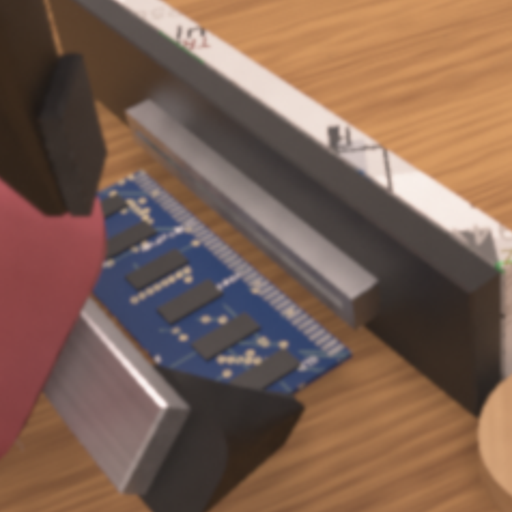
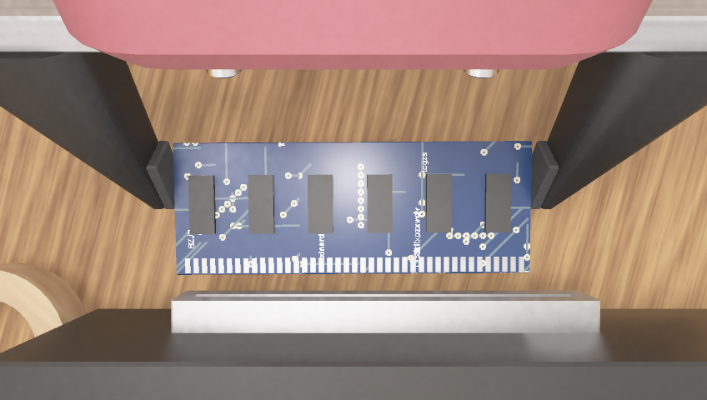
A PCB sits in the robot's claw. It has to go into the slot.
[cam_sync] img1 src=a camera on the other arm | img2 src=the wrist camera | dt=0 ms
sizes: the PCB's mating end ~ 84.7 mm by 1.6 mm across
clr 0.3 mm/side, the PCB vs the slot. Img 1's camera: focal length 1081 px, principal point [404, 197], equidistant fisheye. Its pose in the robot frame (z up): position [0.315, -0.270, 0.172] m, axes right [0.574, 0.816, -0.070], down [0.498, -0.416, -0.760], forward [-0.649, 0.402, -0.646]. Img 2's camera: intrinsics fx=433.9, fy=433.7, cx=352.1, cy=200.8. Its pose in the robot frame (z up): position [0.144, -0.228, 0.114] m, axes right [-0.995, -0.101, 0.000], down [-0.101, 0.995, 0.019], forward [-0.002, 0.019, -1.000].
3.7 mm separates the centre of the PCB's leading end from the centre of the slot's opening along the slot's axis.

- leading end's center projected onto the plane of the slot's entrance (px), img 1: [248, 245]
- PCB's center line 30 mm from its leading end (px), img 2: [352, 148]
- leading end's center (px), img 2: [353, 273]
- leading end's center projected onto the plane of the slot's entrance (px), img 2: [353, 288]
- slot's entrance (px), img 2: [383, 295]
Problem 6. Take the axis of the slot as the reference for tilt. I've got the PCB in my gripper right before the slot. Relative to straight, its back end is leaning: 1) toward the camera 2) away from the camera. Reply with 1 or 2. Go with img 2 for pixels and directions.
1
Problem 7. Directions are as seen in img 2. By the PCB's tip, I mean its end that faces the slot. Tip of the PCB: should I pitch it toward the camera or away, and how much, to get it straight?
Toward, 2°
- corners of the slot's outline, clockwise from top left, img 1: [137, 130], [337, 298], [338, 306], [139, 137]
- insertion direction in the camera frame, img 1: [0.75, -0.46, 0.47]
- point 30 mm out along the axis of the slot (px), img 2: [384, 162]
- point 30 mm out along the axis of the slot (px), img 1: [115, 273]
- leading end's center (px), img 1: [235, 253]
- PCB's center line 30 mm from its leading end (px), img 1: [123, 316]
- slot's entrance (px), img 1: [226, 208]
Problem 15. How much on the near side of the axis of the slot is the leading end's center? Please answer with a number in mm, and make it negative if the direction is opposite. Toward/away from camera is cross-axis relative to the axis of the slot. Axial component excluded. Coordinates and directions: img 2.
-6.5
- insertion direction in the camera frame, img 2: [0.00, 1.00, 0.02]
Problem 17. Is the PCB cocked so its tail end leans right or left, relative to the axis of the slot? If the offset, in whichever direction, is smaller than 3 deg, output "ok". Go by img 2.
ok
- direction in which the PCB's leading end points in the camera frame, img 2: [0.01, 1.00, 0.06]
